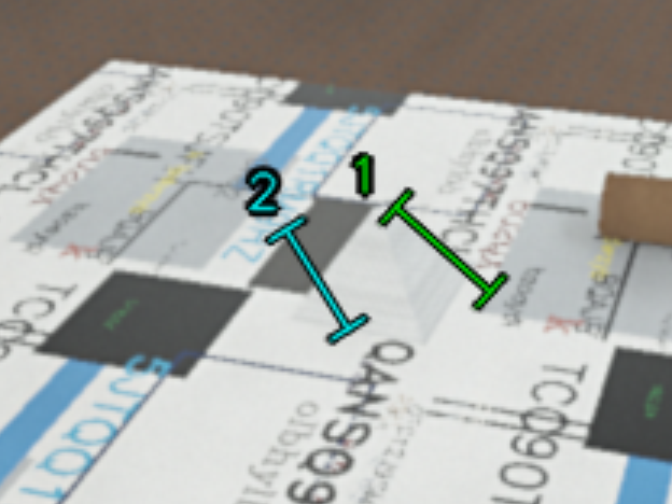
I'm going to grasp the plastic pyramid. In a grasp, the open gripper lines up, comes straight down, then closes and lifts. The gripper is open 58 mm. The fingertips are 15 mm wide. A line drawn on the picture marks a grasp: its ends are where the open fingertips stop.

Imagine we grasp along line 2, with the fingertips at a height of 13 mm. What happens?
It slips out of the fingers as they lift.
